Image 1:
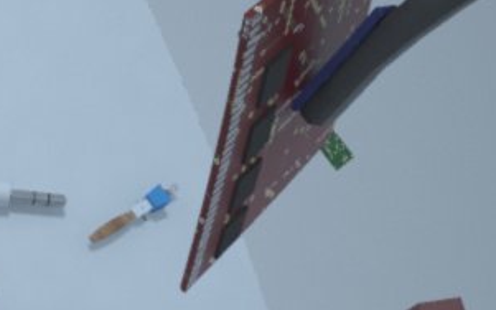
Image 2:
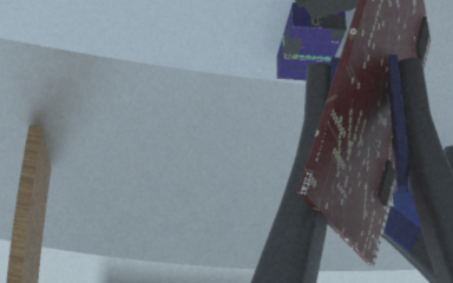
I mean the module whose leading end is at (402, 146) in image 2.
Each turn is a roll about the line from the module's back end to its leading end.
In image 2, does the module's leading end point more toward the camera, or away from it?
Away

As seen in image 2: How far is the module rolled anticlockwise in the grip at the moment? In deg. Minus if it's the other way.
-18
